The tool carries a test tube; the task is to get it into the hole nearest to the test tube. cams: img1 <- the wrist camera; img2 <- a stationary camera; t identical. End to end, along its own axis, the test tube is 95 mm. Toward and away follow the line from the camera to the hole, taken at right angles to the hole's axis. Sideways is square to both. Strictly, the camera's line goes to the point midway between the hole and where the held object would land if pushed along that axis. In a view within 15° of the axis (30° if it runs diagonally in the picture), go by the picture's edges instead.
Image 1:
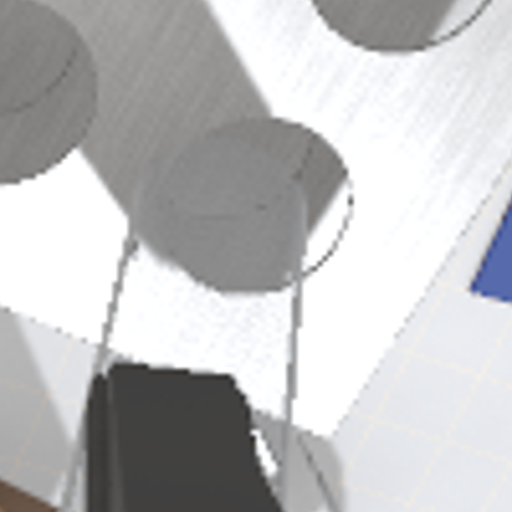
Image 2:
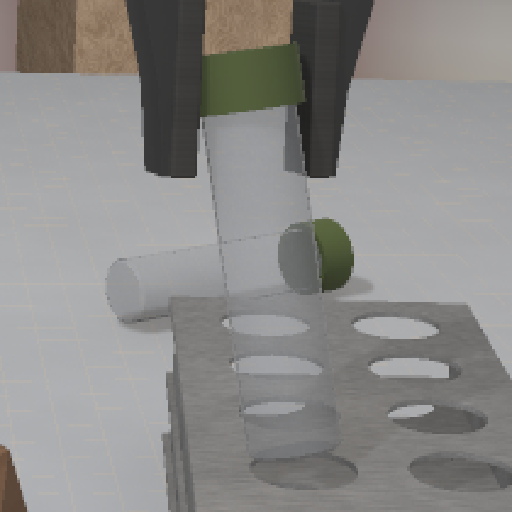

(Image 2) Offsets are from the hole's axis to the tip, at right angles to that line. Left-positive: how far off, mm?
2 mm

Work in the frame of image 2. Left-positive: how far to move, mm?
-2 mm

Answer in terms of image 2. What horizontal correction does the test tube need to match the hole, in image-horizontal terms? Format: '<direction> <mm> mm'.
right 2 mm

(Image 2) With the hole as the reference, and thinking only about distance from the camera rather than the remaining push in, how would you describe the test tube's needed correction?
Closer to the camera

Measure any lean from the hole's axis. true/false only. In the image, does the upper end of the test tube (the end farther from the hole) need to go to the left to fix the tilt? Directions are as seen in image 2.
false

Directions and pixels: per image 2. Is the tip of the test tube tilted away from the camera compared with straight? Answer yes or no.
no

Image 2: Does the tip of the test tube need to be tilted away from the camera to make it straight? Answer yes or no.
yes
